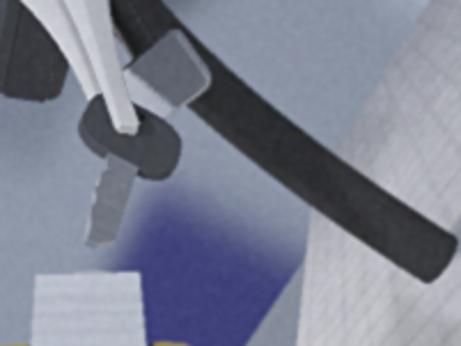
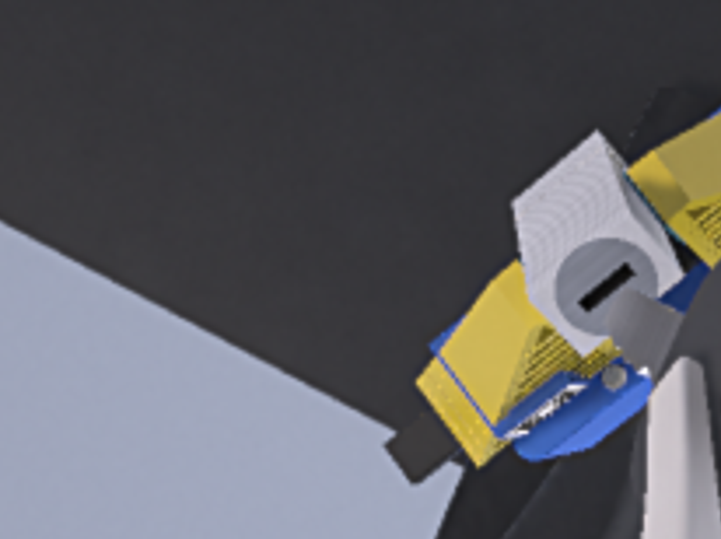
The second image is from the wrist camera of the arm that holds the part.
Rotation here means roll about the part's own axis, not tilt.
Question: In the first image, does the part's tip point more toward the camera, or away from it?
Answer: toward
